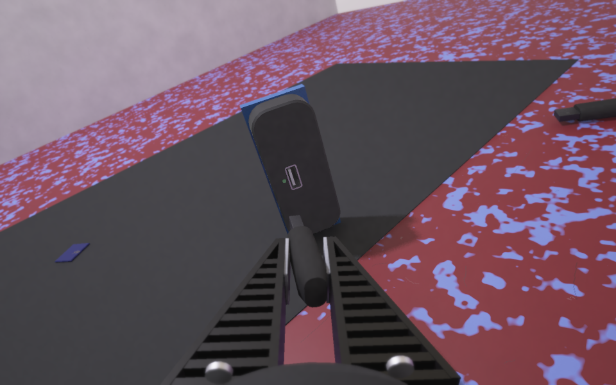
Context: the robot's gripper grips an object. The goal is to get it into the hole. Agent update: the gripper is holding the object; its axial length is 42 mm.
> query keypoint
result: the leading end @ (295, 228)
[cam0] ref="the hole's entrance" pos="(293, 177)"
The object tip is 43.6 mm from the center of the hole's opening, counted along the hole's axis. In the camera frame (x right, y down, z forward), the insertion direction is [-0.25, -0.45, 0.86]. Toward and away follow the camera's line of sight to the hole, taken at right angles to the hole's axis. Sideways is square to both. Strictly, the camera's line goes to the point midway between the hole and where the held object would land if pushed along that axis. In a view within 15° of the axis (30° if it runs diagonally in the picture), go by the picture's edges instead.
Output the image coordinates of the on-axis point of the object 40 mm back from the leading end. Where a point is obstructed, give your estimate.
(314, 289)

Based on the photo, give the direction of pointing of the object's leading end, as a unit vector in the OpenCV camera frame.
[-0.18, -0.38, 0.91]

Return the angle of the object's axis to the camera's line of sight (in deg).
29°

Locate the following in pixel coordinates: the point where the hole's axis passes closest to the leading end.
(316, 221)

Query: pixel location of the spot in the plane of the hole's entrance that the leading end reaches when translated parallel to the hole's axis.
(276, 182)

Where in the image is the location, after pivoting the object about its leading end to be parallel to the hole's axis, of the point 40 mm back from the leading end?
(323, 297)

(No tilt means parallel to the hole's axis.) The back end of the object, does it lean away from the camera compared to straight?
No

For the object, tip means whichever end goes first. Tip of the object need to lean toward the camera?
Yes

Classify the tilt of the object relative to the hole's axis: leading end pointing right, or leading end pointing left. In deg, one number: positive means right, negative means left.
2

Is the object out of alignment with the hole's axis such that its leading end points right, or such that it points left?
right

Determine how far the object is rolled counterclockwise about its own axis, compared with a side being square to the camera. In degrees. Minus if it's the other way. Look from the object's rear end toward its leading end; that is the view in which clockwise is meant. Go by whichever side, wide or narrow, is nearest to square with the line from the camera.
-12

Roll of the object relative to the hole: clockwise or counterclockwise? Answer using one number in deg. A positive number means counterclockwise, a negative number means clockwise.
-14

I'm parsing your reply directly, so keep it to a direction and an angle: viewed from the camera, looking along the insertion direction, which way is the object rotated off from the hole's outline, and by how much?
clockwise 14°
